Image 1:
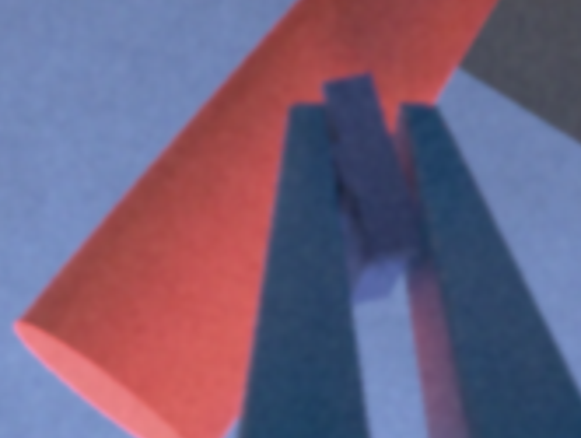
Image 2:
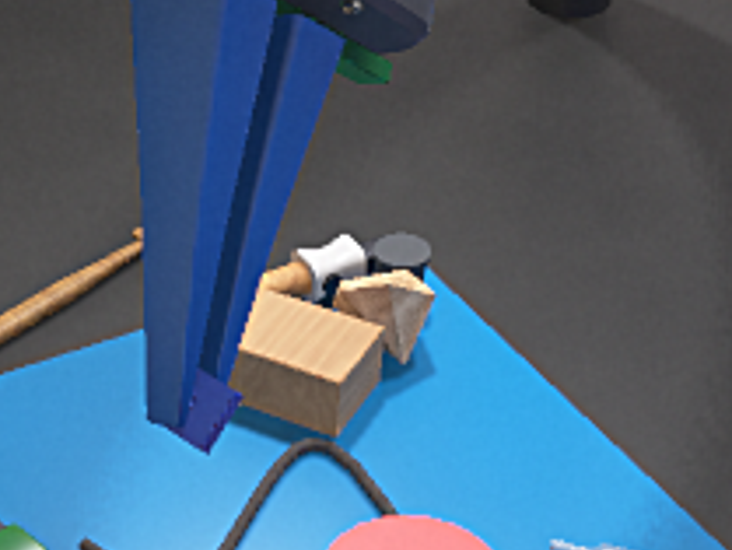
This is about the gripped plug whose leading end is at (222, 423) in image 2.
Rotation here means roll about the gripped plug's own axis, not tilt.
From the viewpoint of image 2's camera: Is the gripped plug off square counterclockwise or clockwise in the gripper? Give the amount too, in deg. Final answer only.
12 deg clockwise

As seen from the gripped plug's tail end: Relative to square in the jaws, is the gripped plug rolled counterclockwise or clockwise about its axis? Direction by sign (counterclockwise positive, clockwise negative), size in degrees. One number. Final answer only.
+12

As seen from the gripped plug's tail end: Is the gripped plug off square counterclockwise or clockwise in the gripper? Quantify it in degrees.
12 deg counterclockwise

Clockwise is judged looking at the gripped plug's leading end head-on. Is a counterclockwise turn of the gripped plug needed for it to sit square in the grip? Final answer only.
Yes
